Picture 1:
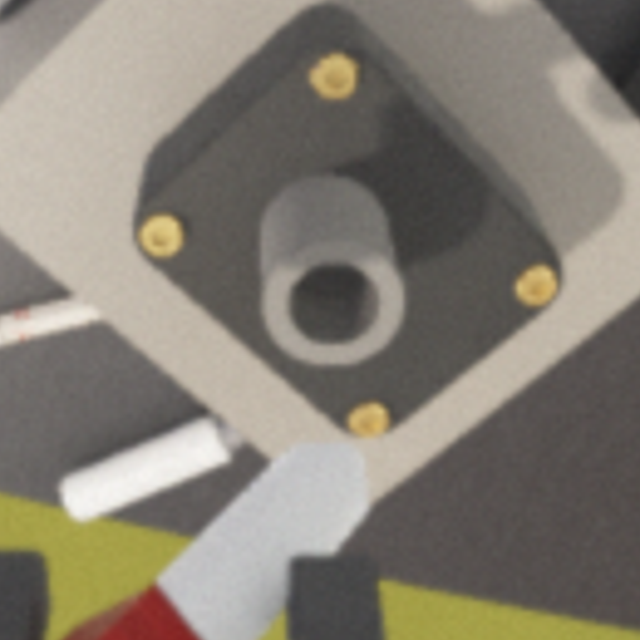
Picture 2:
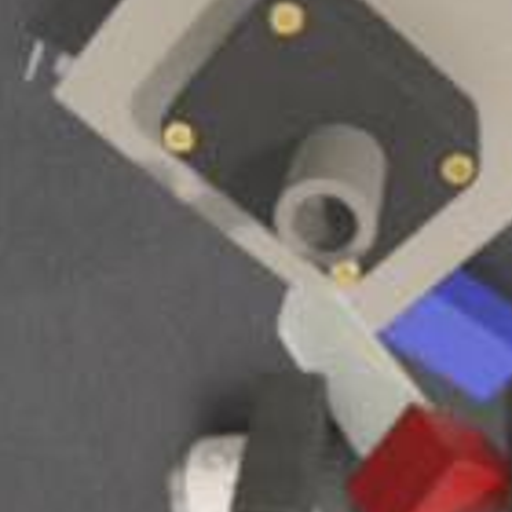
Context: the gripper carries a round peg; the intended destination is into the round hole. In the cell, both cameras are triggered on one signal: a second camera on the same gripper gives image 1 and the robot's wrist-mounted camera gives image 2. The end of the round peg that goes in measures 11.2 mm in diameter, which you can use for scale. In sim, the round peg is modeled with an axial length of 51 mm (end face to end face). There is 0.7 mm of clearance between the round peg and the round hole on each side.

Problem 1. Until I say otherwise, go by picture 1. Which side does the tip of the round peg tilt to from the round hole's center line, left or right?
Right
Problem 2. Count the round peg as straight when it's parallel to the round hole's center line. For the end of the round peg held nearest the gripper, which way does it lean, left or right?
left
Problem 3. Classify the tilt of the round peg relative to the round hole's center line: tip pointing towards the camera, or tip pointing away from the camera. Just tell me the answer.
Away
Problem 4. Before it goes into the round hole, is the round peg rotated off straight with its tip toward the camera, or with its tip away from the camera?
It's rotated with its tip away from the camera.
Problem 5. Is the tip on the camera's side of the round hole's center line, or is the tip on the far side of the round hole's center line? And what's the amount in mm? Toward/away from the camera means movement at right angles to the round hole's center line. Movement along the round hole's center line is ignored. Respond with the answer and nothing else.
Far side, 4.6 mm
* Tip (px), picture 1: (349, 457)
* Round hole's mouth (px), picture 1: (333, 304)
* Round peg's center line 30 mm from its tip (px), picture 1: (213, 604)
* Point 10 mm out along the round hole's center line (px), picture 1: (338, 341)
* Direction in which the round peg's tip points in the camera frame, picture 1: [0.49, -0.44, 0.75]
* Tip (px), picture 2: (297, 294)
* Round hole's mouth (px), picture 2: (325, 223)
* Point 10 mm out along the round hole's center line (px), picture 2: (317, 253)
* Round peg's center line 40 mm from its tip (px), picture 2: (416, 458)
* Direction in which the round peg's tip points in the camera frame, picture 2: [-0.52, -0.48, 0.71]
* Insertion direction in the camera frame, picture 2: [-0.02, -0.54, 0.84]
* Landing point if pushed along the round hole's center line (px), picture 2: (321, 201)
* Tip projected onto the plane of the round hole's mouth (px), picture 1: (334, 335)
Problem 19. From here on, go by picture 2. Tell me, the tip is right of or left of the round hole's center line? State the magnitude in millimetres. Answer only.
Left, 1.6 mm
